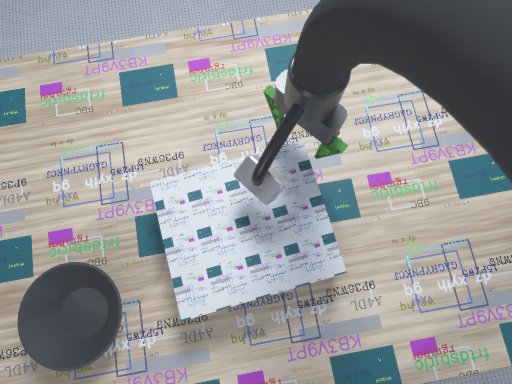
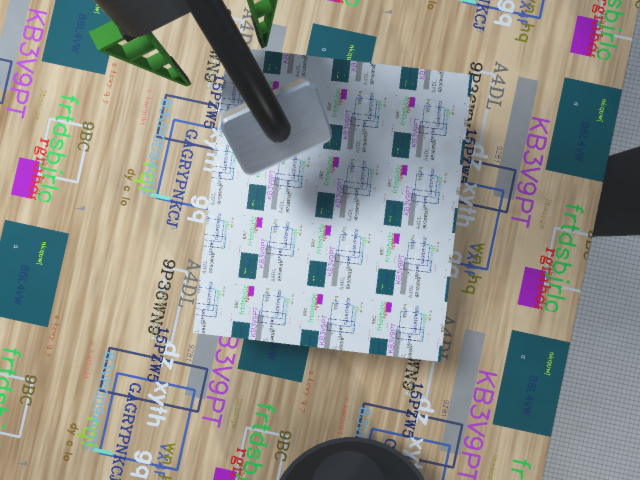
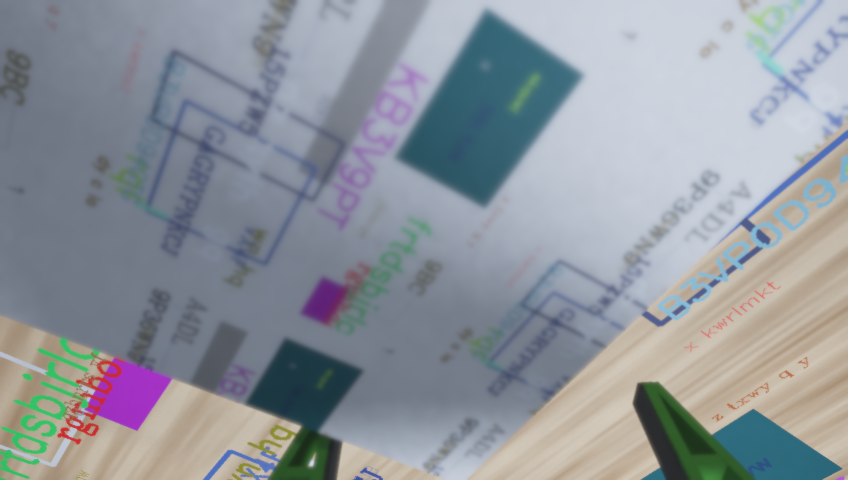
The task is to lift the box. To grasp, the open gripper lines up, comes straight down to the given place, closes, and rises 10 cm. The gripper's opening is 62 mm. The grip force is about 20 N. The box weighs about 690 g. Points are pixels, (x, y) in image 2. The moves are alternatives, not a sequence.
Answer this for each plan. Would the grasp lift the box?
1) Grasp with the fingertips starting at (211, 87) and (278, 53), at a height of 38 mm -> No.
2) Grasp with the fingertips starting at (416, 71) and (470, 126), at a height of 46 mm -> No.
